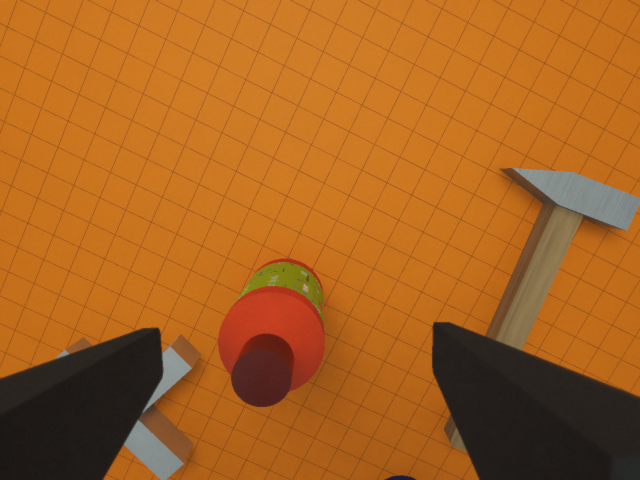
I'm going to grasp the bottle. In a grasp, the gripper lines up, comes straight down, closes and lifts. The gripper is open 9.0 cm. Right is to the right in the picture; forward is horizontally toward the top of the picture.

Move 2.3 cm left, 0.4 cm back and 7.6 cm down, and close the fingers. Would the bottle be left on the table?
Yes

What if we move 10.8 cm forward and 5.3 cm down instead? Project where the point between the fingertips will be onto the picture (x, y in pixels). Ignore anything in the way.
[301, 52]

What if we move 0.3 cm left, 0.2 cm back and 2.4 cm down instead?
[292, 330]
